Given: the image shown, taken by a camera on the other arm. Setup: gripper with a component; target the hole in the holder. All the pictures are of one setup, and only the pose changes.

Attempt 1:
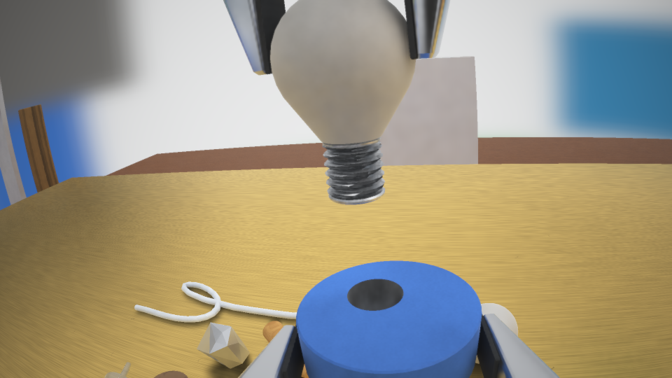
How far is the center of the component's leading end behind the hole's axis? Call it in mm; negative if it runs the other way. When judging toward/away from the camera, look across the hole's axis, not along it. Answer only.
1

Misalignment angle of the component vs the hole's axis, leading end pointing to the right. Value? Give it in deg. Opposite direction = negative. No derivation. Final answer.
0
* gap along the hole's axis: 34 mm

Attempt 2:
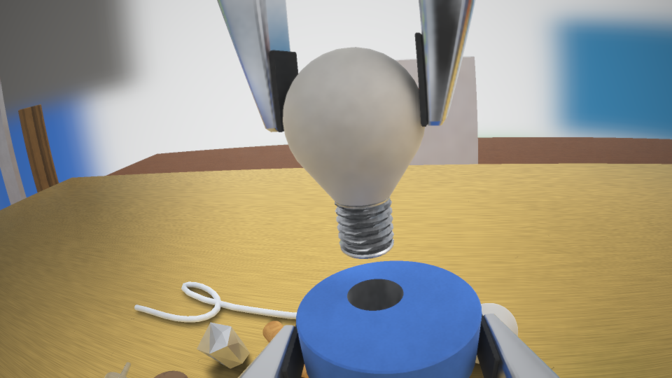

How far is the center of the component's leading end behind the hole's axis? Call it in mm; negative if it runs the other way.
1

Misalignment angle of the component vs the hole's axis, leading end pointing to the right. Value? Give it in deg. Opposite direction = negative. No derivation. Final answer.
1
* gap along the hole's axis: 17 mm

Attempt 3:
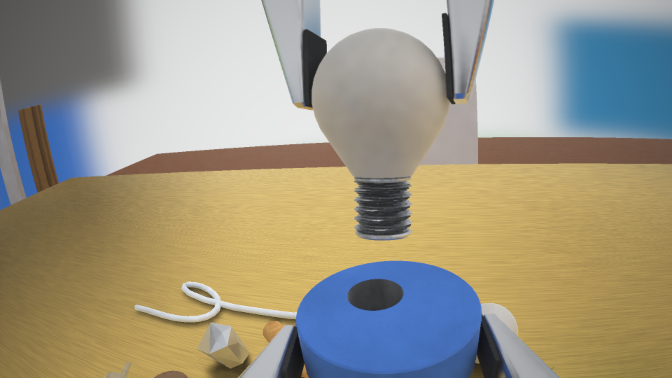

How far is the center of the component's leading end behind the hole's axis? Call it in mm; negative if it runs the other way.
-3

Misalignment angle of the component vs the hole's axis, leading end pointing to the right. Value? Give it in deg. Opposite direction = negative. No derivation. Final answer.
-4
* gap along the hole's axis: 23 mm

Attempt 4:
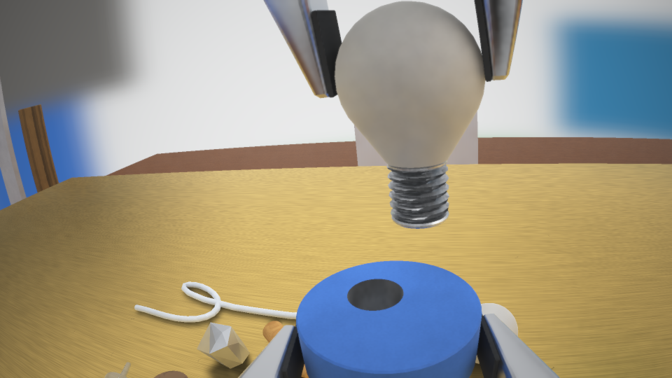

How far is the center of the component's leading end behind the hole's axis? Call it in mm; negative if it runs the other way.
-3

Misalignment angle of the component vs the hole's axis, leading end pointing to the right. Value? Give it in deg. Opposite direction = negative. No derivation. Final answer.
1
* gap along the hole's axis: 28 mm

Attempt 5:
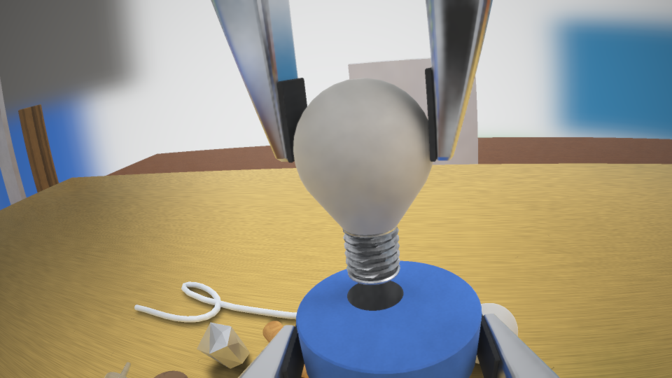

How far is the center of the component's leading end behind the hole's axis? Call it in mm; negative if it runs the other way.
0

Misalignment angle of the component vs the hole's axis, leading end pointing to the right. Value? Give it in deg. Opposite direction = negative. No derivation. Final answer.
0
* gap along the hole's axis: 9 mm

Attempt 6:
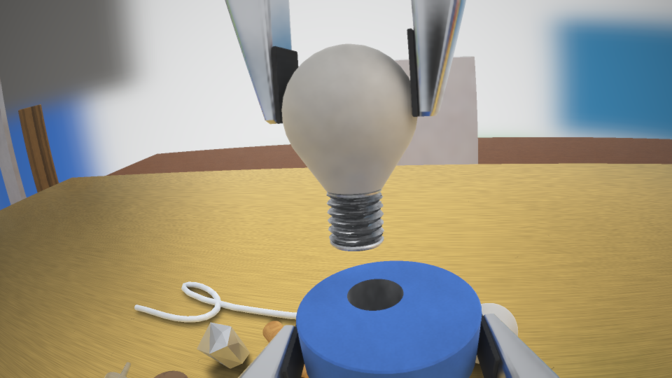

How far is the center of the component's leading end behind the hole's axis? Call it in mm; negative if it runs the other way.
1

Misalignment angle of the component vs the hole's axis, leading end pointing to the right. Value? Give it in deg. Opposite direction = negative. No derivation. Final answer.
-2
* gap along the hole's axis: 19 mm

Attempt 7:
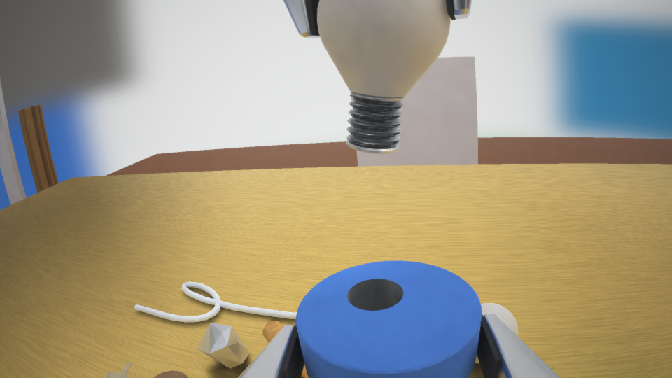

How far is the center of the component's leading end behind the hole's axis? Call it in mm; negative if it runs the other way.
13

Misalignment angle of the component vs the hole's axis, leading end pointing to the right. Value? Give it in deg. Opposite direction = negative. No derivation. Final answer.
-10
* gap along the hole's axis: 45 mm

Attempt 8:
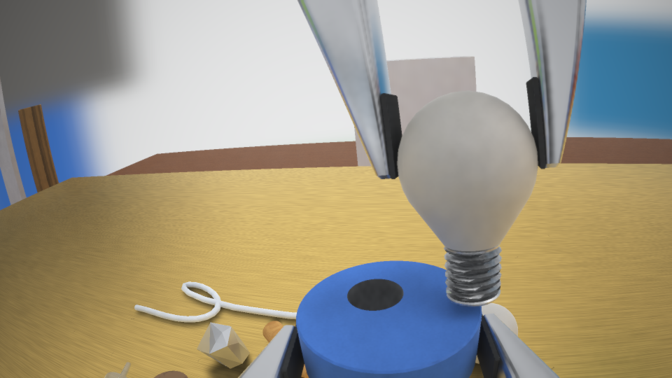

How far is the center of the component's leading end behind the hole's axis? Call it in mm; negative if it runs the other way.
-7

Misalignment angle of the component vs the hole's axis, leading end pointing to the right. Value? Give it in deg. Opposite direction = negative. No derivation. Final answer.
3
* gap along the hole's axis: 4 mm
